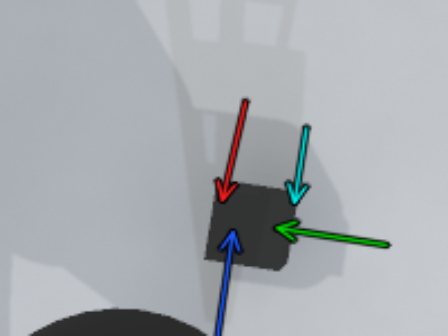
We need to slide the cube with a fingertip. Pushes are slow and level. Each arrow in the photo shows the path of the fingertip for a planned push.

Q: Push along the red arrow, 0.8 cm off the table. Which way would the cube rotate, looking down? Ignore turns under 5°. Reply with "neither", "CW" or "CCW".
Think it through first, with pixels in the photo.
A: The push goes from [245, 101] to [222, 200].
In the photo, it goes mostly down.
The center of mass is at [253, 224].
The push's line passes left of the center of mass.
Pushing down, left of the center of mass, turns it counterclockwise.
Answer: CCW
